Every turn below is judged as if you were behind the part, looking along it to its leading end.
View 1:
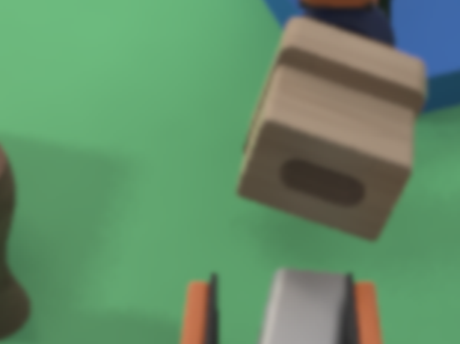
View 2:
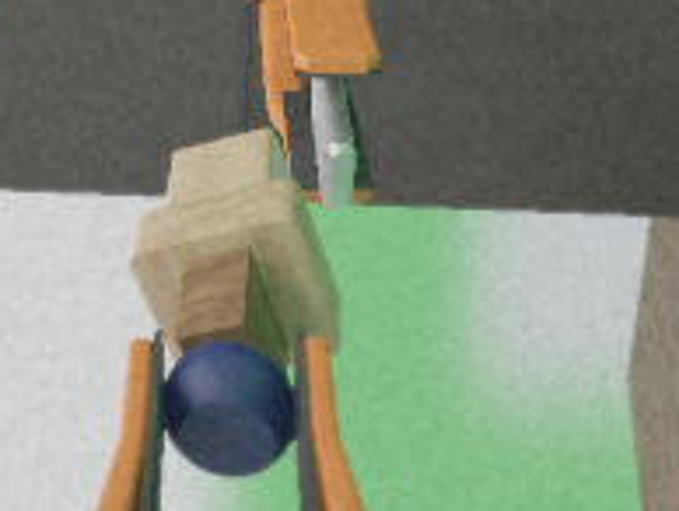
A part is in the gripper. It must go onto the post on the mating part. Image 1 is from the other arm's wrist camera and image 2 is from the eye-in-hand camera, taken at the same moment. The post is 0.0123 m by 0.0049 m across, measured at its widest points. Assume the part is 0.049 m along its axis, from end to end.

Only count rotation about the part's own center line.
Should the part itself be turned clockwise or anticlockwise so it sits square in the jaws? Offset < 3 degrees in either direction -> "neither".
Clockwise

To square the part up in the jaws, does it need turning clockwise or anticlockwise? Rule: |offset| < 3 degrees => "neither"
Clockwise
